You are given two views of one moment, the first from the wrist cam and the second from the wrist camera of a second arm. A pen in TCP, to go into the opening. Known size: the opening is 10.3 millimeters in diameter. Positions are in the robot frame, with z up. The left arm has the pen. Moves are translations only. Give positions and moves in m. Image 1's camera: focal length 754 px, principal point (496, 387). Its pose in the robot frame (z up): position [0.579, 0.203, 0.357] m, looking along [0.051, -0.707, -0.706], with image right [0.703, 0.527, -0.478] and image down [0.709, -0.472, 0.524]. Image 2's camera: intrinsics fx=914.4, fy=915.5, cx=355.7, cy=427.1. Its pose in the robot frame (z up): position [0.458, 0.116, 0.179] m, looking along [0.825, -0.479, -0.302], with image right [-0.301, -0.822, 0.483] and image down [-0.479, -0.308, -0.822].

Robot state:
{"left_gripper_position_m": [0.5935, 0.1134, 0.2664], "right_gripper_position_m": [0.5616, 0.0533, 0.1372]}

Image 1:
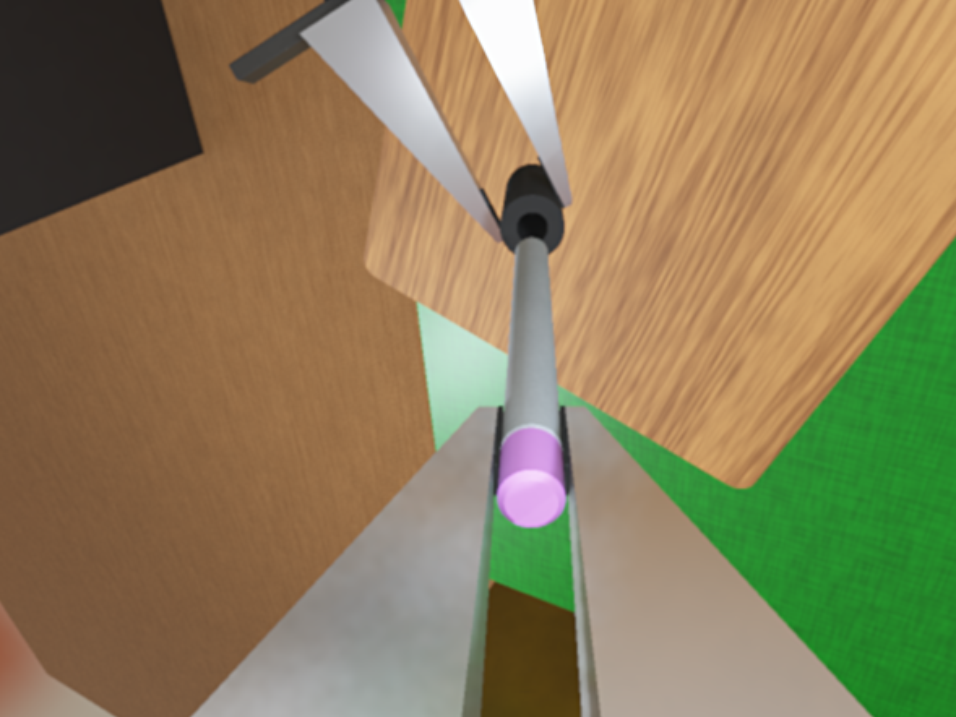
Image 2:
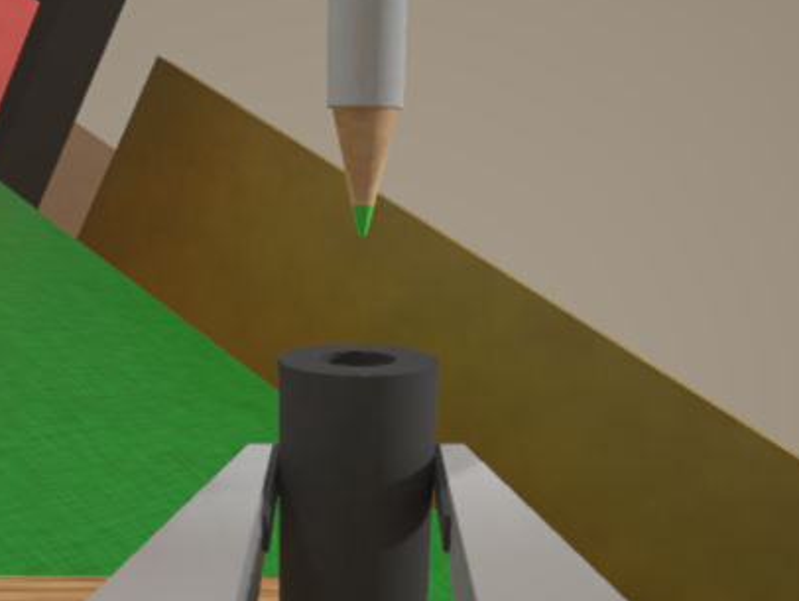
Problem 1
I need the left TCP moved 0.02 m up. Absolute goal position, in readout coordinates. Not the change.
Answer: [0.5935, 0.1134, 0.2864]

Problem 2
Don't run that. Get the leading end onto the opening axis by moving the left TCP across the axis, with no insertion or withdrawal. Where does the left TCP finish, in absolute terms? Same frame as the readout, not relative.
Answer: [0.5937, 0.1135, 0.2663]
